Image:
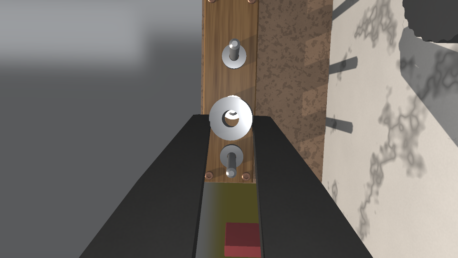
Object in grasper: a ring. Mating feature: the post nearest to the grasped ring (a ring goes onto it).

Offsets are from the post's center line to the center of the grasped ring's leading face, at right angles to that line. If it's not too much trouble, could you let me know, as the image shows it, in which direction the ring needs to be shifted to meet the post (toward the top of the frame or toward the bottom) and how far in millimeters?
Toward the top of the frame, 1.4 mm
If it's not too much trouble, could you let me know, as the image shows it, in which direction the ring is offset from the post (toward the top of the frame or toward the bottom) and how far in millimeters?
Toward the bottom of the frame, 1.4 mm
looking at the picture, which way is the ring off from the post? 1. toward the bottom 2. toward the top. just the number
1
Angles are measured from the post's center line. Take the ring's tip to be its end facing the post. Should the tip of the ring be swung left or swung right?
It should be swung left.
